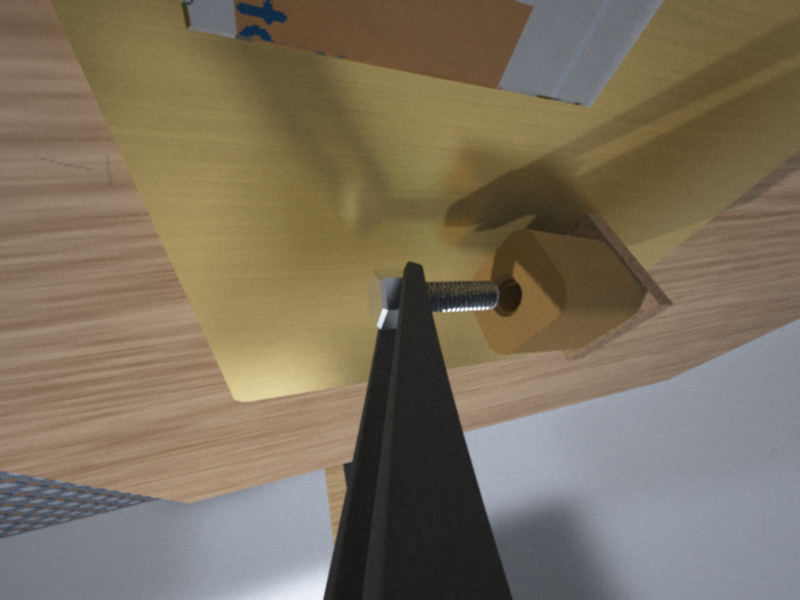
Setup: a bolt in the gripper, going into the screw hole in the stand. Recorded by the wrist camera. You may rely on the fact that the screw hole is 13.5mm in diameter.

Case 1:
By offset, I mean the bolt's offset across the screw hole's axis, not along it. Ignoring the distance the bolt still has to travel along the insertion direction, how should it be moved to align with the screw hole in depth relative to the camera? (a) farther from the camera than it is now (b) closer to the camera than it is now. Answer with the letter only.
b
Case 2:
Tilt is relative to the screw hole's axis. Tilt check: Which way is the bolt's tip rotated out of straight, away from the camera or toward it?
The tip is rotated 6° toward the camera.
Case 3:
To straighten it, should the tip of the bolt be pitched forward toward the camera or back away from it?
The tip should be pitched back away from the camera.
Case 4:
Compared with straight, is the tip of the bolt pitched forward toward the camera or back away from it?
The tip is pitched forward toward the camera.
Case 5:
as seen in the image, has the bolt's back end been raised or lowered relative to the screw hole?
it's been lowered.
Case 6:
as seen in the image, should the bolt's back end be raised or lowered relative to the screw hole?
it should be raised.
